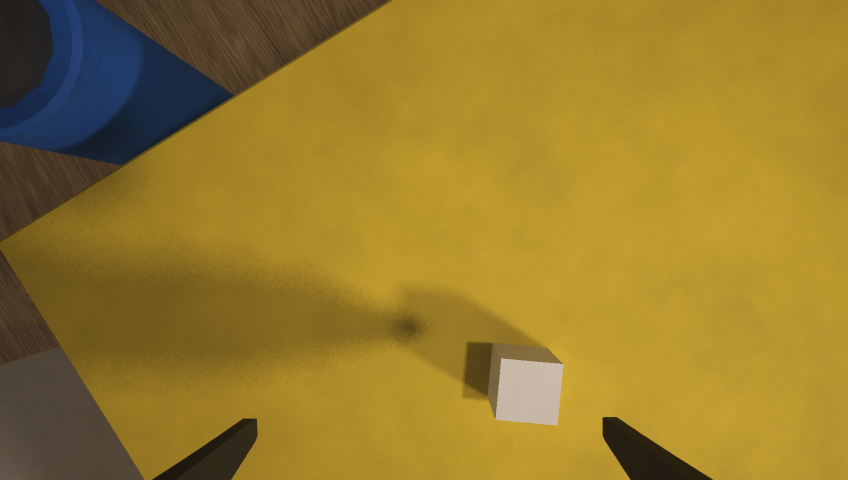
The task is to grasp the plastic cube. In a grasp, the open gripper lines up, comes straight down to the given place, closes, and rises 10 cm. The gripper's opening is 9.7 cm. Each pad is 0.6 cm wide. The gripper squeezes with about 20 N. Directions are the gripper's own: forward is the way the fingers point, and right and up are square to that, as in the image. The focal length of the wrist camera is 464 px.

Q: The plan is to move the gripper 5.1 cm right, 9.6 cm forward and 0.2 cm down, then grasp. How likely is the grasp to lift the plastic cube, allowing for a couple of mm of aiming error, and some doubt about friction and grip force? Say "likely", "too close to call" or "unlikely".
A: too close to call

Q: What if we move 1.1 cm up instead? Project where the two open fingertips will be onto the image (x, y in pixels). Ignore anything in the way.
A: [256, 387] and [602, 386]

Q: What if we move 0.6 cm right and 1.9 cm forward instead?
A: [298, 402] and [599, 400]

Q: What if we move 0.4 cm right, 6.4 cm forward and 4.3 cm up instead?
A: [322, 260] and [555, 258]

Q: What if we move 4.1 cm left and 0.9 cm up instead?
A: [112, 395] and [456, 393]

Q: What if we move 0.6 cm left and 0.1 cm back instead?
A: [233, 430] and [581, 428]

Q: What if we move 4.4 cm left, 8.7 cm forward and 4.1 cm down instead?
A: [233, 435] and [439, 434]

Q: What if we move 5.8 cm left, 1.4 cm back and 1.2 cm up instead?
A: [6, 404] and [390, 402]

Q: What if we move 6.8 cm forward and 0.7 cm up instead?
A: [315, 342] and [542, 341]
